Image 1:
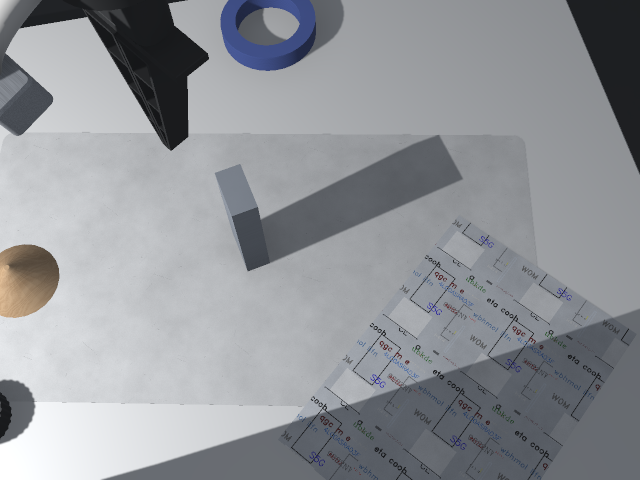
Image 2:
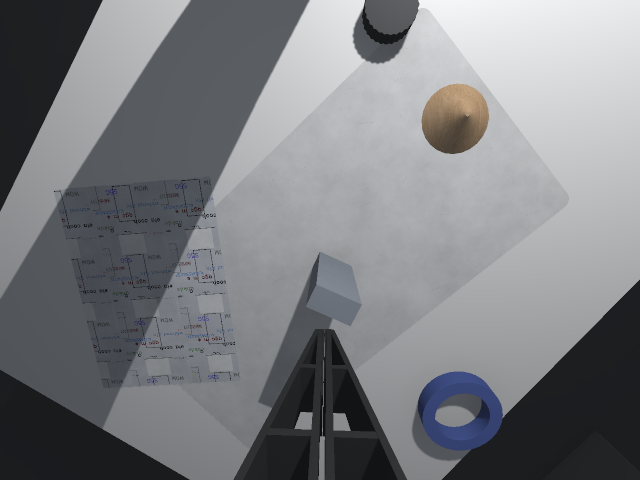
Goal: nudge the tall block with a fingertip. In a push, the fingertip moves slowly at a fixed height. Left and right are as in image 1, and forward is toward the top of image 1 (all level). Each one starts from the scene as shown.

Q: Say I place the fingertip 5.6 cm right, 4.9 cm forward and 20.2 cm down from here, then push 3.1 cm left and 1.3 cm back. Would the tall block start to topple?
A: Yes.

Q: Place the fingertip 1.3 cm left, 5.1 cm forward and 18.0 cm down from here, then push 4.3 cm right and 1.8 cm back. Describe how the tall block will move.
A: It starts to tip over.
